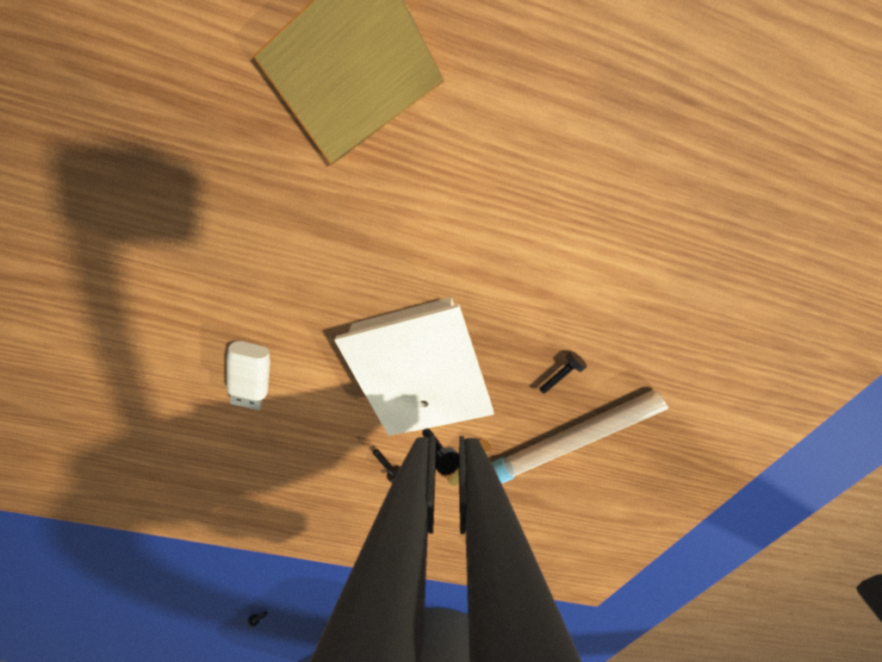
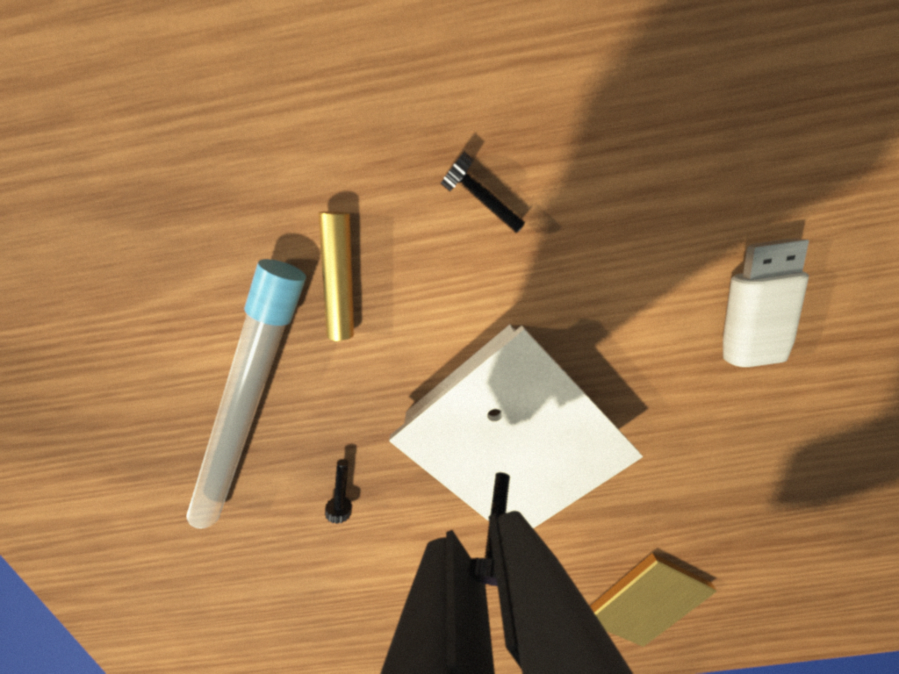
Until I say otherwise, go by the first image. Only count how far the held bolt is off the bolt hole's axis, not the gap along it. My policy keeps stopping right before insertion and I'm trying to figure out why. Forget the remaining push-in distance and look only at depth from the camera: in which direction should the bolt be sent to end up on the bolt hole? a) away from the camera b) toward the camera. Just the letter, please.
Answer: a
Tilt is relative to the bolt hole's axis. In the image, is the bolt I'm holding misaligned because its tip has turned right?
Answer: No
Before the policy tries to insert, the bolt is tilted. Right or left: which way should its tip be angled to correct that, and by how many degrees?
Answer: Right, 22 degrees
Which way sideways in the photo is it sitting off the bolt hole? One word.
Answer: right
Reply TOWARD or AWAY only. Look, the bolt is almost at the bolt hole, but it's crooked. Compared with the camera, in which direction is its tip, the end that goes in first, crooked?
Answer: AWAY
